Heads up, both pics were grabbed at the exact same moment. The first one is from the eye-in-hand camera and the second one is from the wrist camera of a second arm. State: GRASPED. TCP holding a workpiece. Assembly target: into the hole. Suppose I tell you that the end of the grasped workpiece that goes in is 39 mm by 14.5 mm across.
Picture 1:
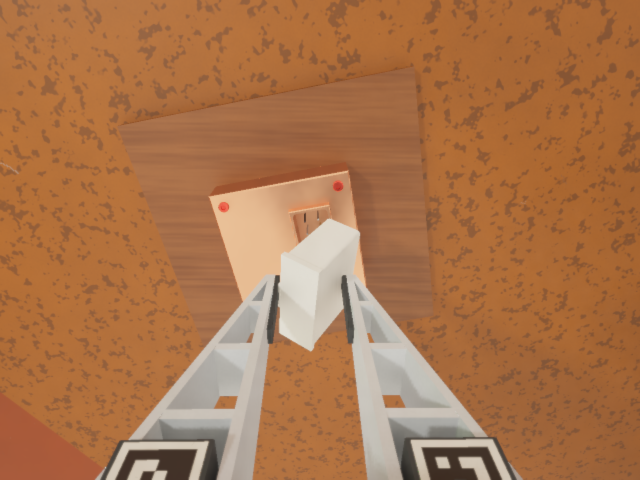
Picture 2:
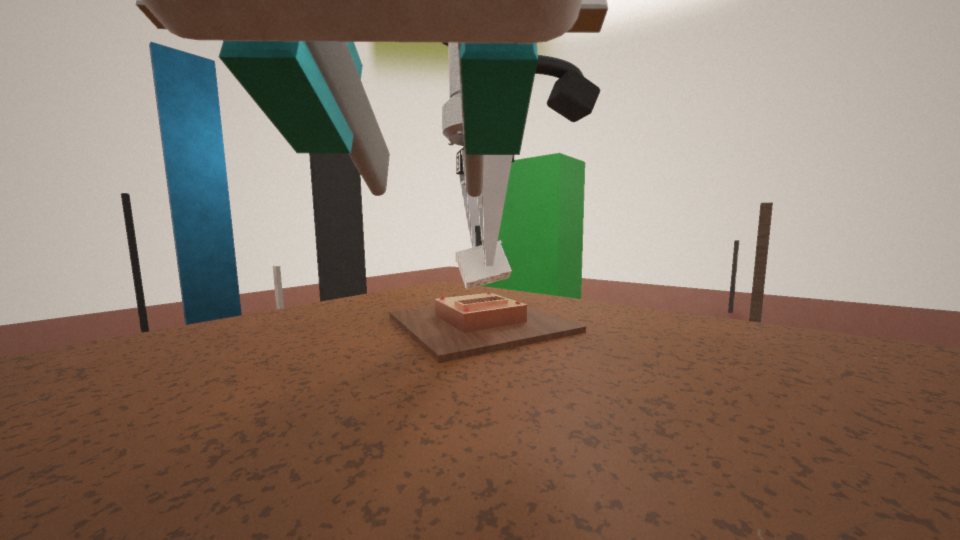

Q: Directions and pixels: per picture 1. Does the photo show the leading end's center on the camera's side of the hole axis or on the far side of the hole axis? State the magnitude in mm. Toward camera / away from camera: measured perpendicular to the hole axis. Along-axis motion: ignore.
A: 3 mm to the camera's side

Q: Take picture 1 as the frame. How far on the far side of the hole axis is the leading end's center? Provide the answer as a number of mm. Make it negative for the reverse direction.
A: -3

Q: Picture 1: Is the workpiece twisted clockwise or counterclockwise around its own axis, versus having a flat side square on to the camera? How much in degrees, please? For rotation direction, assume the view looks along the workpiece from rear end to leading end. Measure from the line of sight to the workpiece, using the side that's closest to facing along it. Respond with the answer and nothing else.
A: 26 deg counterclockwise

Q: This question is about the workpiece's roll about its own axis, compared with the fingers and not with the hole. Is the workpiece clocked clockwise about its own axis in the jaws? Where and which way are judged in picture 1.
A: yes

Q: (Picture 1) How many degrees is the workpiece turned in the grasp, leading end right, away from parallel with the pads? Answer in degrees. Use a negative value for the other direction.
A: +33

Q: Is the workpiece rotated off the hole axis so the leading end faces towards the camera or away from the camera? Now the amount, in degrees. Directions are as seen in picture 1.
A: 7 deg towards

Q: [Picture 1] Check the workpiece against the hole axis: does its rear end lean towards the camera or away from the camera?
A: away

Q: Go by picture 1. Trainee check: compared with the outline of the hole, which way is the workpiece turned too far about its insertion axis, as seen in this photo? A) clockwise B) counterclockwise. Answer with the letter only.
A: A

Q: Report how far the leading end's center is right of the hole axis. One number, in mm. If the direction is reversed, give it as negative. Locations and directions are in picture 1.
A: +9

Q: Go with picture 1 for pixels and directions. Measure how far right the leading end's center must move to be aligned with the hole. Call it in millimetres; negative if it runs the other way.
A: -9

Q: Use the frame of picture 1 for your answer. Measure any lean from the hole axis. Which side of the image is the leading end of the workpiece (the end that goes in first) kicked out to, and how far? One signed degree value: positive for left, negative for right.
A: -34°
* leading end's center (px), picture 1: [338, 262]
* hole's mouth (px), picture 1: [317, 252]
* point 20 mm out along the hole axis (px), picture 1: [318, 274]
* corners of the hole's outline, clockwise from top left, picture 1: [292, 214], [326, 208], [341, 286], [309, 291]
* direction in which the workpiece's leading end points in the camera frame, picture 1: [0.53, -0.48, 0.69]
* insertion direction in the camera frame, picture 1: [-0.02, -0.42, 0.91]
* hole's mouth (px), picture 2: [481, 299]
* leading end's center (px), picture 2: [488, 280]
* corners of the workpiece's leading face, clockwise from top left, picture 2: [466, 283], [511, 270], [509, 277], [466, 290]
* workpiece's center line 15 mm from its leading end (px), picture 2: [483, 264]
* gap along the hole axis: 18 mm
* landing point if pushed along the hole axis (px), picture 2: [488, 301]
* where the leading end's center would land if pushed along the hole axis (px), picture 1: [336, 244]

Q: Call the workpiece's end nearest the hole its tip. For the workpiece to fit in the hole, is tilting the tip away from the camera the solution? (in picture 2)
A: Yes

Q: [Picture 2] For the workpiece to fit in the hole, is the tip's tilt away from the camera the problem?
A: No
